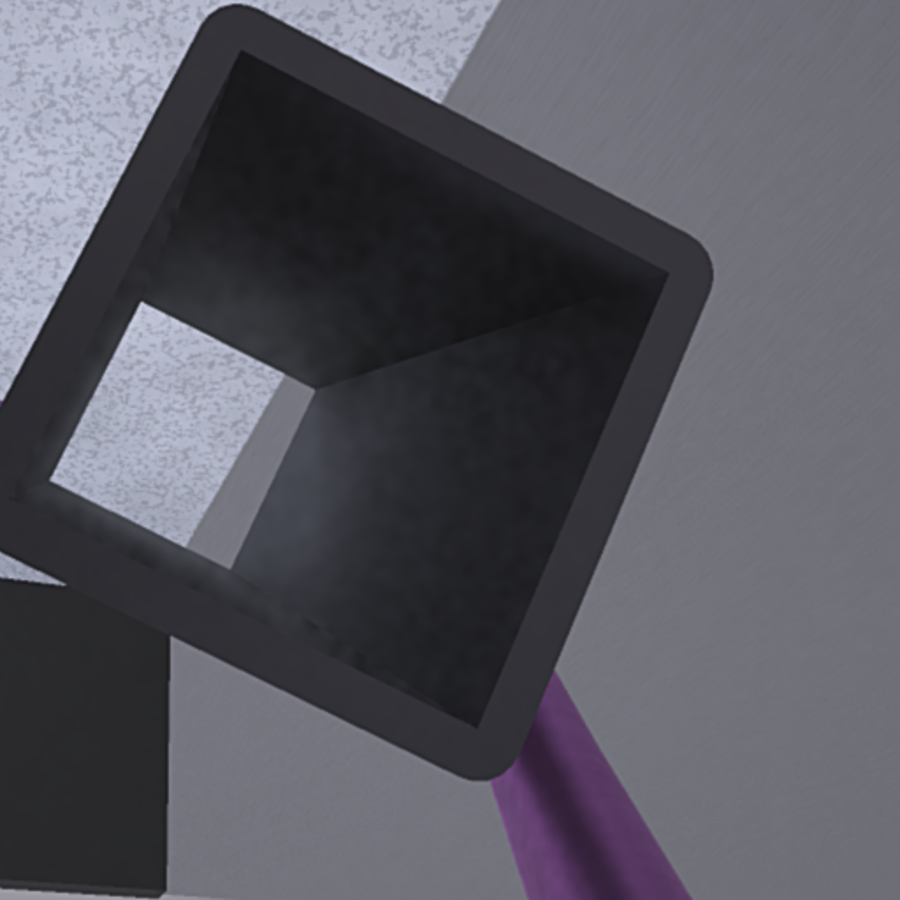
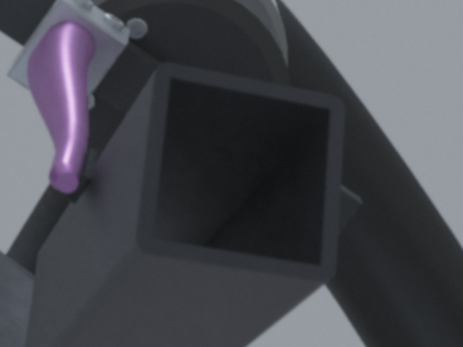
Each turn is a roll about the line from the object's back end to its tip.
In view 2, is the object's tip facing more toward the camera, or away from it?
toward
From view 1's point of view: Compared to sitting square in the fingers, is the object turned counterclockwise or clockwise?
clockwise
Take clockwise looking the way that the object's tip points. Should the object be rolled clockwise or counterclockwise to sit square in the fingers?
counterclockwise
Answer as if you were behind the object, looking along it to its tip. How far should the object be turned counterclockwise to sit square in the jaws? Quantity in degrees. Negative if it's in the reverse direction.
22
